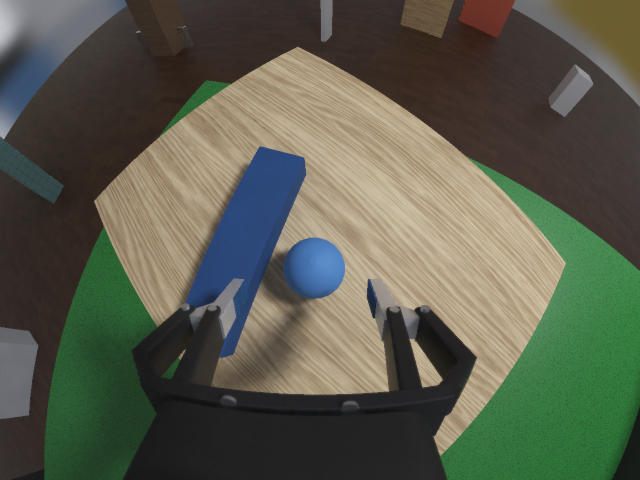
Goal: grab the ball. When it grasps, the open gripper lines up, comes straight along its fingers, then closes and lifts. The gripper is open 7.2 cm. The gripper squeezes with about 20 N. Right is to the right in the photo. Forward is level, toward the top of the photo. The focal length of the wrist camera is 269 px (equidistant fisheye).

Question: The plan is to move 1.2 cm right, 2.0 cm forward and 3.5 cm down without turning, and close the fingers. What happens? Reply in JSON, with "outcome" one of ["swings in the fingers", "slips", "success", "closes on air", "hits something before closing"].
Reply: {"outcome": "success"}

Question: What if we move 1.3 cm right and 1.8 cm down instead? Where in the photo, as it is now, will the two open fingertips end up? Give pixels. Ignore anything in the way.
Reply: [272, 292] and [381, 291]

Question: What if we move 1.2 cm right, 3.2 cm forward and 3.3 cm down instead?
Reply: [277, 252] and [374, 251]
